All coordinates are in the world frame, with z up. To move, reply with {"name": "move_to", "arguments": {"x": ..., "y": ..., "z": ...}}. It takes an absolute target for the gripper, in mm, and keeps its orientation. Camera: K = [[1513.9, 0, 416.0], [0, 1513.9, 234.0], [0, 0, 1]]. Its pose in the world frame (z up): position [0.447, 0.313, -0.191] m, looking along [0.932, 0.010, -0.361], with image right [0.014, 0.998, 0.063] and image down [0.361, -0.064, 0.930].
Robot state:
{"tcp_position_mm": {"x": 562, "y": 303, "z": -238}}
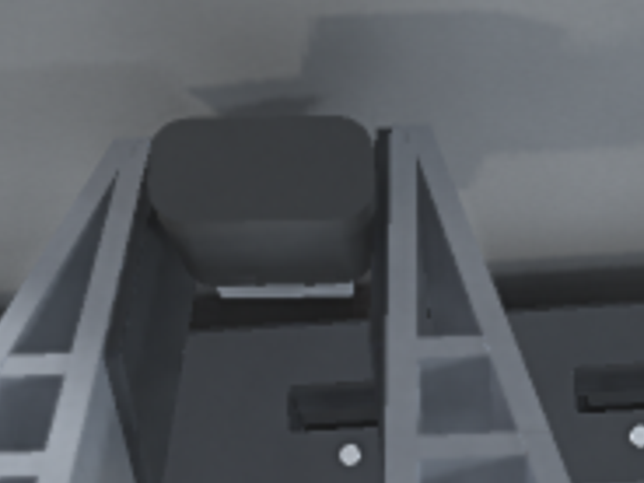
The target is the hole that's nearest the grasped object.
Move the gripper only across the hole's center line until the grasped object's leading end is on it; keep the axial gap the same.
{"name": "move_to", "arguments": {"x": 562, "y": 307, "z": -232}}
